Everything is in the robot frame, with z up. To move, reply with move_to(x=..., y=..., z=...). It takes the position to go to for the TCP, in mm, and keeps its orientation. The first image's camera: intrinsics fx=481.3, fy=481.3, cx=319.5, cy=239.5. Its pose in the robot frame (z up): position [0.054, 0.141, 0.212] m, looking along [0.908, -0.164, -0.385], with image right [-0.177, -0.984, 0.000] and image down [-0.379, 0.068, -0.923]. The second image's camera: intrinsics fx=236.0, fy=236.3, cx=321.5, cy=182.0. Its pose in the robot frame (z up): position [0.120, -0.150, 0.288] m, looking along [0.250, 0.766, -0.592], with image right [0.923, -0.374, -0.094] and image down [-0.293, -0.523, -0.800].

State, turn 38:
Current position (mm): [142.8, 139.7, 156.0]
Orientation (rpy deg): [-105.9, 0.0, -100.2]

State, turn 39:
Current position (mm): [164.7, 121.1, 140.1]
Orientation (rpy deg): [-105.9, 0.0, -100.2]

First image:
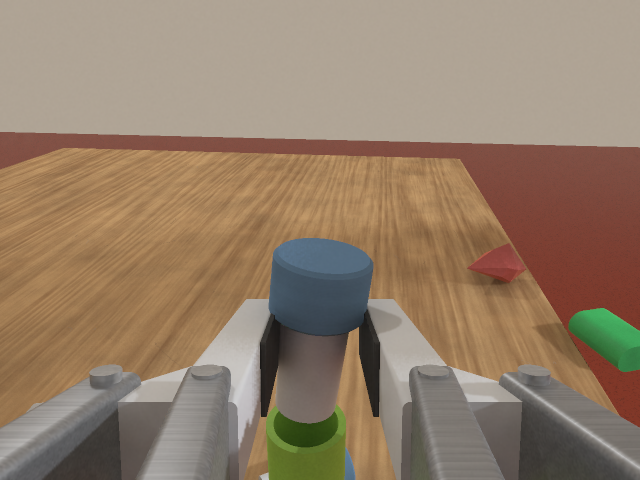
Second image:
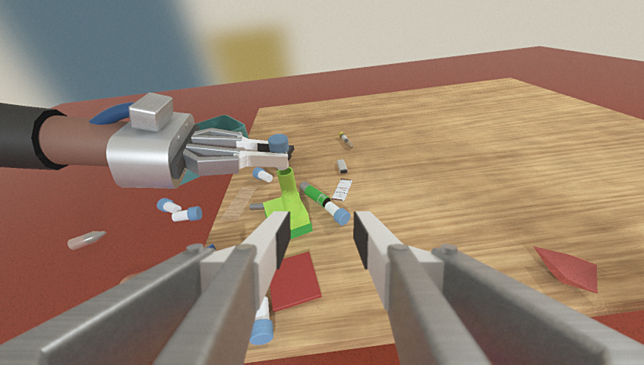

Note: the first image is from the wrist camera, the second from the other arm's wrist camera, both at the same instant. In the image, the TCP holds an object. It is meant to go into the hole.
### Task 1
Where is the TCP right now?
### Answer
[164.7, 121.1, 140.1]

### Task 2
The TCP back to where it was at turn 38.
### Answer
move_to(x=142.8, y=139.7, z=156.0)
